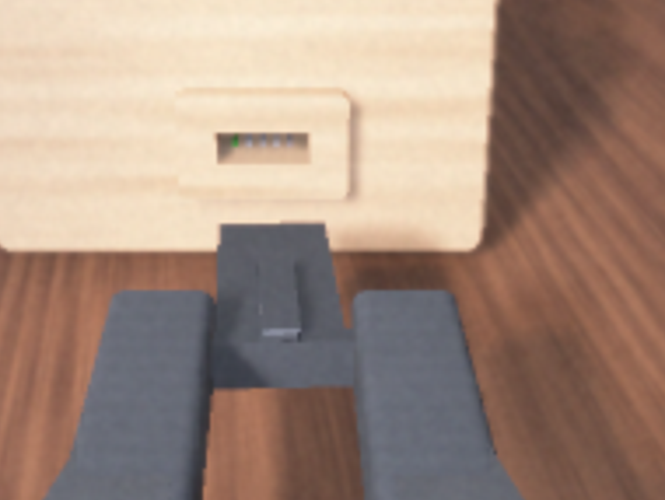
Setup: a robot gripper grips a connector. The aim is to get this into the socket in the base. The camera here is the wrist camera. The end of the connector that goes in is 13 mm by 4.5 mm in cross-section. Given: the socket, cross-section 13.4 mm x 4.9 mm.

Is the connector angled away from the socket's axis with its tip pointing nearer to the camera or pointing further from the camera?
further

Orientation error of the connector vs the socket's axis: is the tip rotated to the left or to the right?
left

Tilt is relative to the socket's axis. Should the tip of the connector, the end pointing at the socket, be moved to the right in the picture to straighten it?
Yes
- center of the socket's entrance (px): (262,148)
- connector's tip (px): (271,238)
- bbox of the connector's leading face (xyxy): [218, 220, 325, 256]
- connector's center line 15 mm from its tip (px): (276,303)
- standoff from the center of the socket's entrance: 24.0 mm
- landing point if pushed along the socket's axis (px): (273,149)
